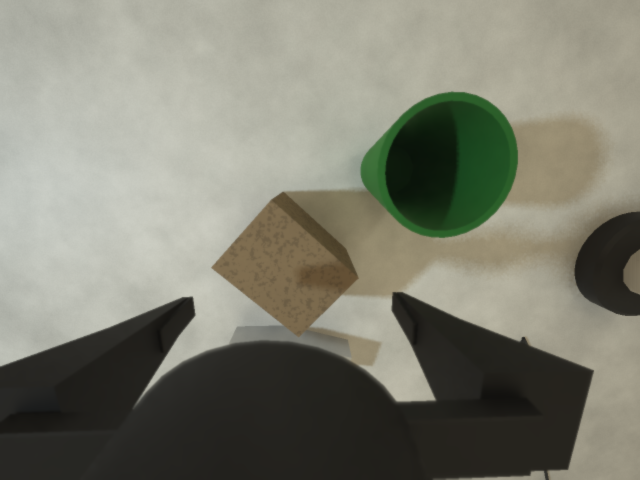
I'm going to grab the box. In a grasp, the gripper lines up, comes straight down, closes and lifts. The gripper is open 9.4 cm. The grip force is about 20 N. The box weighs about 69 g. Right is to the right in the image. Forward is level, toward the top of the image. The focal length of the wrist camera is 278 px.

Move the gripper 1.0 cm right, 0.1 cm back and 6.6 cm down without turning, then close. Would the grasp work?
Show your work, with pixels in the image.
Open fingertips: (247, 263) and (380, 260)
Their height above the table: 4.3 cm
Way in: a finger hits the box at (235, 269).
Answer: No
